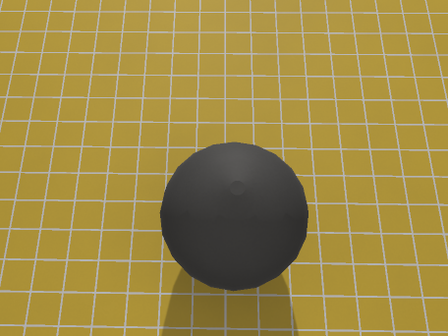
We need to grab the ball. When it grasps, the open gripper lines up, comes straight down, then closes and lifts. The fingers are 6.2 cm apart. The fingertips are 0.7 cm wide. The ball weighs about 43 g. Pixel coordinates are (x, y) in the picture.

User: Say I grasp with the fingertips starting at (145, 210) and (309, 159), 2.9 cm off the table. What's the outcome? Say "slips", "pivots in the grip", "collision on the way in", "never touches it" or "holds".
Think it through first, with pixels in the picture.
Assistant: Way in: clear.
The fingers overlap it by 2.2 cm from their tips.
Width at the pads: 4.8 cm
Once gripped, the pads press on it about 20° from head-on.
Weight: about 43 g
Center of mass: (233, 215), 1.0 cm horizontally from the middle of where it's gripped
The pads can hold that.
Answer: holds
